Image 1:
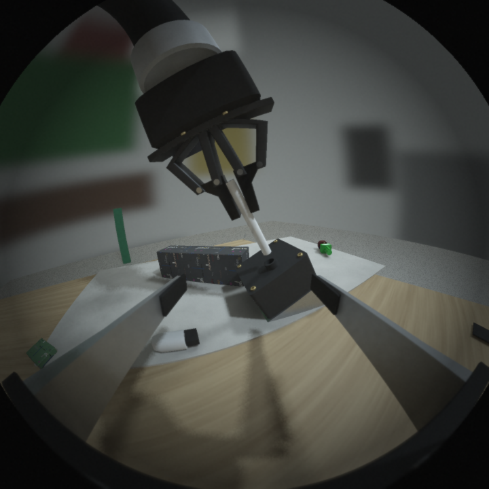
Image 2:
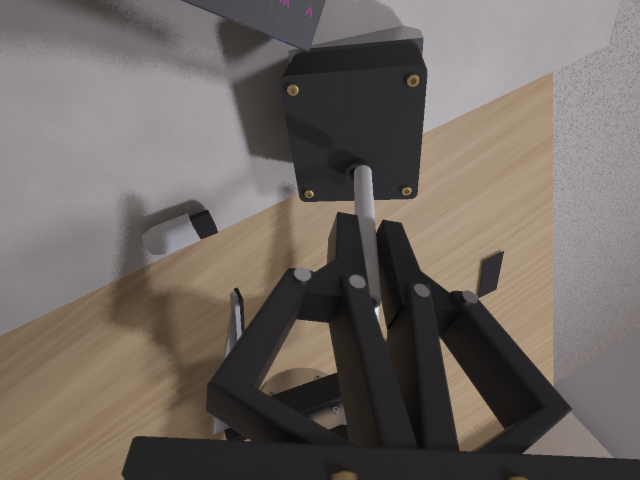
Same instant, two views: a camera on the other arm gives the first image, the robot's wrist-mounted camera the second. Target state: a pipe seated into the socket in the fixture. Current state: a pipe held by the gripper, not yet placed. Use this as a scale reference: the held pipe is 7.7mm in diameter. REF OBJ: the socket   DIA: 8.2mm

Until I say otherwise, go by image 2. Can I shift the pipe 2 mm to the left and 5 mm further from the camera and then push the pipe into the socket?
Not yet. Swing the pipe's rear end 3 degrees to the left and 3 degrees nearer to the camera, pivoting on its leading end. Then make that move, and slide it straight in.
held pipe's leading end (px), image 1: (267, 252)
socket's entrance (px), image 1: (269, 261)
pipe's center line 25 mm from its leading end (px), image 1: (255, 229)
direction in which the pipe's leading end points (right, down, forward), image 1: [0.46, 0.80, 0.38]
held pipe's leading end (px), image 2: (362, 172)
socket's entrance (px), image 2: (357, 175)
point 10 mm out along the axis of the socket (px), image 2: (356, 187)
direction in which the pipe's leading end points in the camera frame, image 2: [0.06, -0.70, 0.71]
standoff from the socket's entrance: 6 mm
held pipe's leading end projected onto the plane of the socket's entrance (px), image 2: (362, 165)
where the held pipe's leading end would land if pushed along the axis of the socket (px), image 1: (270, 257)
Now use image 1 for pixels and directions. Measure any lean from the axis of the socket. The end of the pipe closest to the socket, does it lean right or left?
It leans left.
